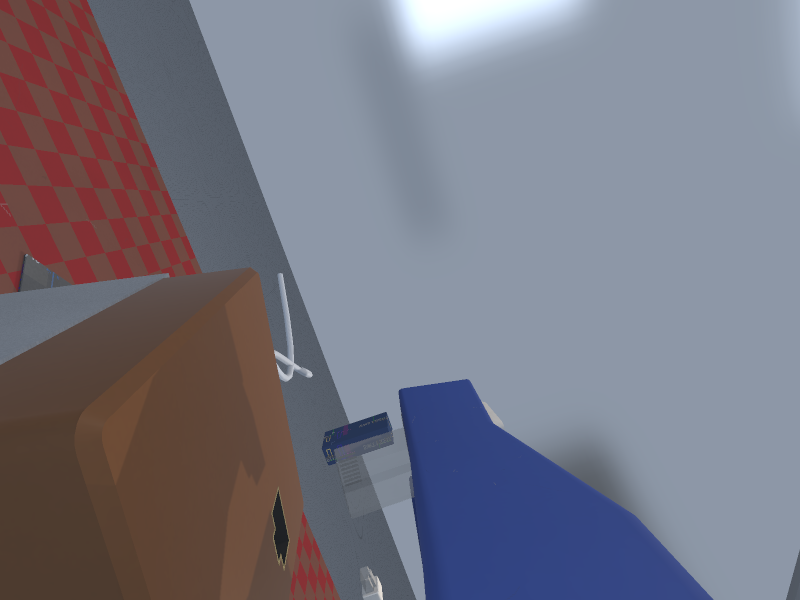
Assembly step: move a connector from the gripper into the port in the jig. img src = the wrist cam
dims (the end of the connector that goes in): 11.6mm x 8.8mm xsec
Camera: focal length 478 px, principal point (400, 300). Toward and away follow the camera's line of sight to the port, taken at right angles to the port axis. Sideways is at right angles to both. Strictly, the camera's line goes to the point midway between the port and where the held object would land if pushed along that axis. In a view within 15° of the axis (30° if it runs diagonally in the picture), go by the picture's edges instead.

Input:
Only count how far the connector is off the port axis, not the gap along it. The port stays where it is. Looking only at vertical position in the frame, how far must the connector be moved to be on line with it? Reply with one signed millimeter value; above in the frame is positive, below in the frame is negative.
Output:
-5.9 mm
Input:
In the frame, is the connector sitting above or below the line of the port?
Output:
Above
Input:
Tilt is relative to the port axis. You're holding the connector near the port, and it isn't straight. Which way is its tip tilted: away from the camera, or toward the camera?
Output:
toward
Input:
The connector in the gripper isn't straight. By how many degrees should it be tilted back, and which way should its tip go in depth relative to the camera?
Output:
5°, tip away from the camera
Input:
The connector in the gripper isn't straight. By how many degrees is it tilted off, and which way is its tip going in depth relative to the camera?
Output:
5°, tip toward the camera
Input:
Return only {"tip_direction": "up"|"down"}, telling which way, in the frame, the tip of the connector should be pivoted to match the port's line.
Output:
{"tip_direction": "up"}
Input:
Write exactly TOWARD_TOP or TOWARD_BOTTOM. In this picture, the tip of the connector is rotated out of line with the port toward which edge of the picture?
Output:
TOWARD_BOTTOM
